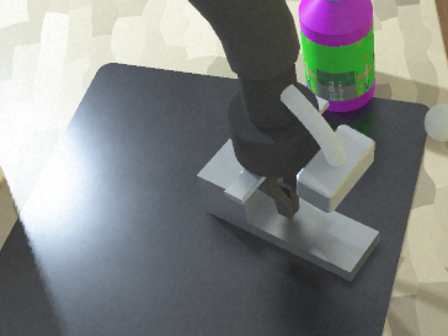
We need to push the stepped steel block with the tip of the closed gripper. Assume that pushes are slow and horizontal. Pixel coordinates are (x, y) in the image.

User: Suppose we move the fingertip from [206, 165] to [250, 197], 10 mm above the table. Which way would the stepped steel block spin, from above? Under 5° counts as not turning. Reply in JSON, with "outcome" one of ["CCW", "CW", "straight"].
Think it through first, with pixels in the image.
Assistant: In the image, it goes mostly right.
The center of mass is at [267, 203]. Projected to the push's height, it's at [268, 208].
The push's line passes through the center of mass.
Pushing right, through the center of mass, slides it with almost no turn.
Answer: {"outcome": "straight"}
